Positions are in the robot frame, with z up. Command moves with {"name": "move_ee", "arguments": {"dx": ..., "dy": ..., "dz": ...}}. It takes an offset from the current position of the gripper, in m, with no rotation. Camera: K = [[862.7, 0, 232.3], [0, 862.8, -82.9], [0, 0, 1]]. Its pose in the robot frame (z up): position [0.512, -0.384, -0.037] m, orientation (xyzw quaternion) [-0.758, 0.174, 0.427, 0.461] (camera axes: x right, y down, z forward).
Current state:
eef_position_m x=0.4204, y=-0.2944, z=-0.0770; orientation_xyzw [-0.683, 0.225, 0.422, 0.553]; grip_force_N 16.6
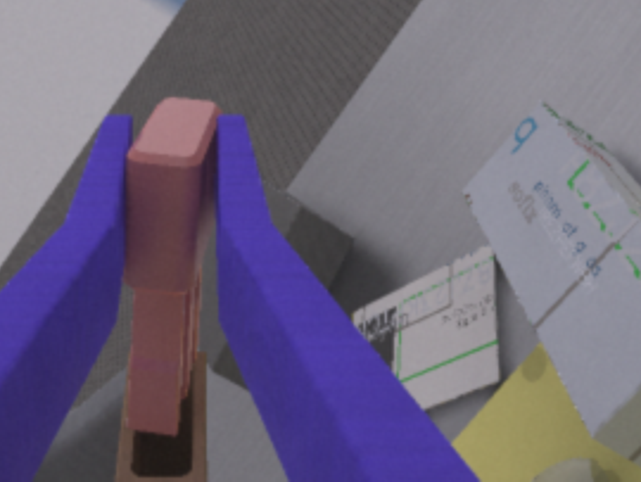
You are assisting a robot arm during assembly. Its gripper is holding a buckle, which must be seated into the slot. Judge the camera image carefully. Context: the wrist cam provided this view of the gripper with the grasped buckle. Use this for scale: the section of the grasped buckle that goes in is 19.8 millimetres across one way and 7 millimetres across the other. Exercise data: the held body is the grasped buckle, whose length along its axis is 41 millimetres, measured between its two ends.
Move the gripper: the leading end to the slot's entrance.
{"name": "move_ee", "arguments": {"dx": -0.0006, "dy": -0.0029, "dz": -0.0011}}
